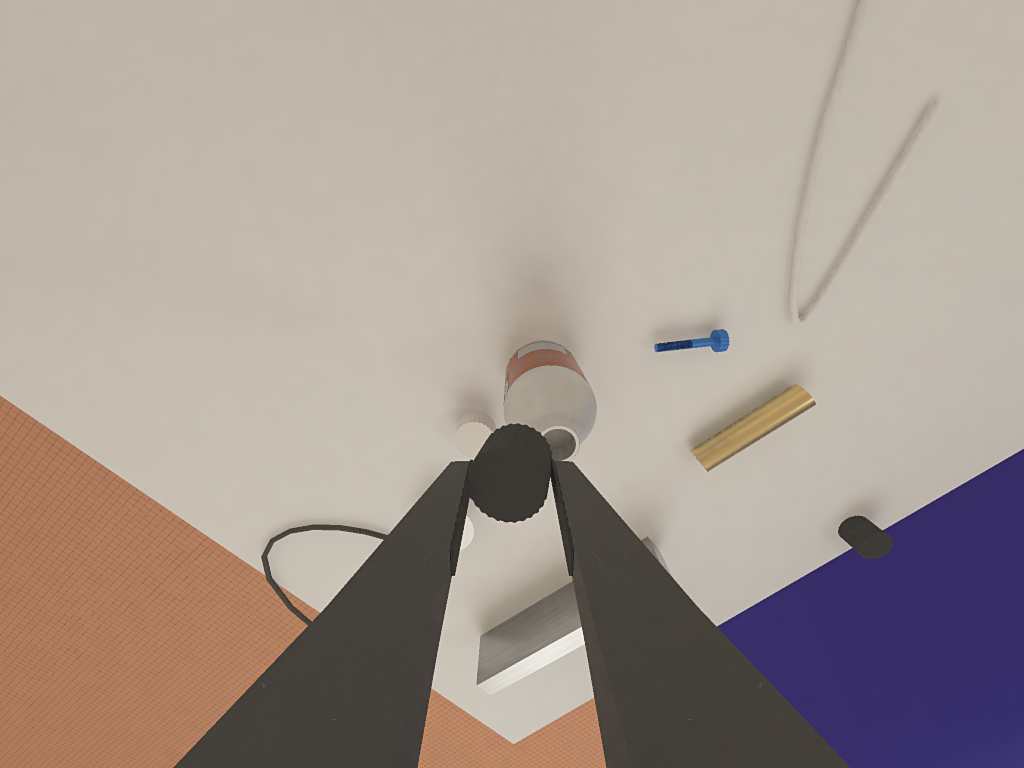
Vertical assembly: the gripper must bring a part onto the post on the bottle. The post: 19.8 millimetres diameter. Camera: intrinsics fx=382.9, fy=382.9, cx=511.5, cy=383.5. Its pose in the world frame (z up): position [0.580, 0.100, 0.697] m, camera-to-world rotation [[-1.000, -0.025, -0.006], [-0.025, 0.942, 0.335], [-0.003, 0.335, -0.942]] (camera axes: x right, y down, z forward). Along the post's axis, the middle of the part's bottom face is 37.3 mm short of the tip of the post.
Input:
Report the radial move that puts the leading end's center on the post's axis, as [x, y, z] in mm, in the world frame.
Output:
[-18.7, 15.5, 0.0]
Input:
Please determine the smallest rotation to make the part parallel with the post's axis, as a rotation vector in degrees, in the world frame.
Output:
[-6, -10, 0]
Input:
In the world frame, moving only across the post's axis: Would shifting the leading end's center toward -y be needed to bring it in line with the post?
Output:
No
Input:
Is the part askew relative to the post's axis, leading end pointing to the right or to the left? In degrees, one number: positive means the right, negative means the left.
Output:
8
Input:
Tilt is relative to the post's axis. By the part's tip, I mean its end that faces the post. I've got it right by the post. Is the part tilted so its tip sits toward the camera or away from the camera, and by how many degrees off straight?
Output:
Tip away from the camera, 8°
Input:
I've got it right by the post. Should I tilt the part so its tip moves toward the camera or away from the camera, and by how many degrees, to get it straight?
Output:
Tip toward the camera, 8°
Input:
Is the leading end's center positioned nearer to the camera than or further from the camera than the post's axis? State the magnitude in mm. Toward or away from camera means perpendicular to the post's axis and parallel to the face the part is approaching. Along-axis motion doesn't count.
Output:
18 mm nearer
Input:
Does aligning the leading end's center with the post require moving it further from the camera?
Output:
Yes
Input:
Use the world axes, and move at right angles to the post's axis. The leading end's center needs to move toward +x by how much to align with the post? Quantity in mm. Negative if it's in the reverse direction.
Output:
-19
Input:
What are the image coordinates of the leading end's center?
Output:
[517, 456]
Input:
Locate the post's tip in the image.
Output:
[557, 445]
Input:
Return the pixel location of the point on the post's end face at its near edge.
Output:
[555, 425]
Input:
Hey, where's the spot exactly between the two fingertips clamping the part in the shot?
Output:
[511, 468]
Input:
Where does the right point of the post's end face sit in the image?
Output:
[579, 442]
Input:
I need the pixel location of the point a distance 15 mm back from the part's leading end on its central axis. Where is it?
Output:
[509, 477]
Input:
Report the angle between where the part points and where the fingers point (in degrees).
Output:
10
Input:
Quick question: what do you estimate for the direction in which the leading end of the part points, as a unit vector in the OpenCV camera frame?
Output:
[0.17, -0.22, 0.96]
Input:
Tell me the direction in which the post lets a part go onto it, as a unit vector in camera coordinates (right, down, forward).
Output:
[0.00, -0.33, 0.94]
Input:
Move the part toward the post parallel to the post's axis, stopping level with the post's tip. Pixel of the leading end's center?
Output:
[516, 412]
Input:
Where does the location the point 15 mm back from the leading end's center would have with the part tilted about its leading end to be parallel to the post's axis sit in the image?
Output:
[517, 482]
